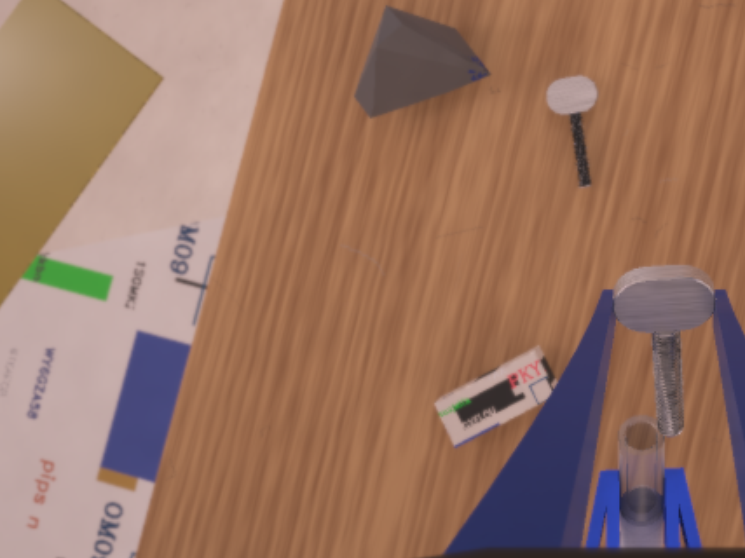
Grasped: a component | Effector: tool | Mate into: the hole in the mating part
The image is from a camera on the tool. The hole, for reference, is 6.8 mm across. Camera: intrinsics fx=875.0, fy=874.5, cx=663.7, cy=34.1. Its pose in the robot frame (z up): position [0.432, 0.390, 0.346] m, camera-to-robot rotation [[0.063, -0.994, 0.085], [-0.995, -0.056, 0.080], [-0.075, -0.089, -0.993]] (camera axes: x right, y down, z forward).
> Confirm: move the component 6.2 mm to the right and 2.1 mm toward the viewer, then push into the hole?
Not yet. That move goes the wrong way. Tilt the component's tail end 3° to the right, pivoting on its tip. Shift the component 6.2 mm to the left and 2.1 mm toward the viewer. Then push it straight in.

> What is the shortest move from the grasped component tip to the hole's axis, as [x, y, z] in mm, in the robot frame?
[-1.4, 6.0, 2.3]

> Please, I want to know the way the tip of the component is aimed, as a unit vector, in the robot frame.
[-0.84, -0.05, -0.54]

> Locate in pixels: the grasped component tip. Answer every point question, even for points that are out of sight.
(670, 425)

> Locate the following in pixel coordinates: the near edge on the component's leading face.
(670, 437)

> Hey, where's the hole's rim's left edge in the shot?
(625, 434)

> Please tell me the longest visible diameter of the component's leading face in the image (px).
27 px

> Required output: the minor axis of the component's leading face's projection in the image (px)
23 px

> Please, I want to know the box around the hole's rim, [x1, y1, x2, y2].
[625, 421, 657, 448]

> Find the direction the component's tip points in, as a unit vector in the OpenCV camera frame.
[0.04, 0.89, 0.46]

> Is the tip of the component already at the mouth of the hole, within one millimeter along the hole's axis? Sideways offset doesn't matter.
Yes

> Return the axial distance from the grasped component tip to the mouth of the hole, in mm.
0.3 mm

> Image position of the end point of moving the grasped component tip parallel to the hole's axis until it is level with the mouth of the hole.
(670, 426)

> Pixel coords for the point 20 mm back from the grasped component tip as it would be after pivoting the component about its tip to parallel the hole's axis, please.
(672, 358)
